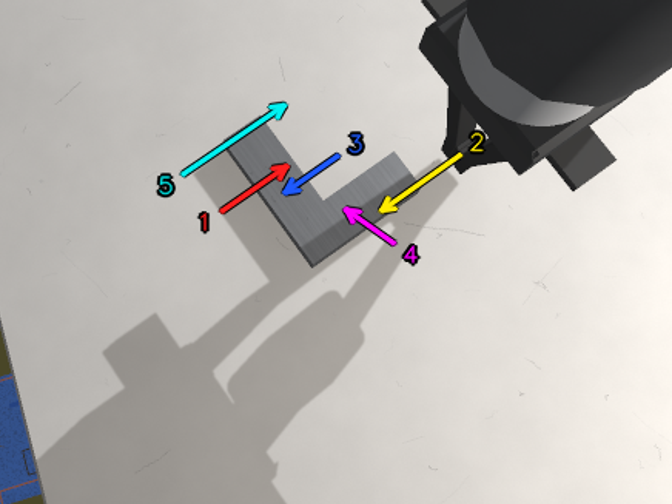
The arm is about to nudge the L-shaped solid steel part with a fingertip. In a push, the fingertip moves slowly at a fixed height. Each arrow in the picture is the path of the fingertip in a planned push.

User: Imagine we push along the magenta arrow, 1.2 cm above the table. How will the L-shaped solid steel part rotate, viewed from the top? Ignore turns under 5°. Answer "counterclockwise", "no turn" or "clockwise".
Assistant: no turn
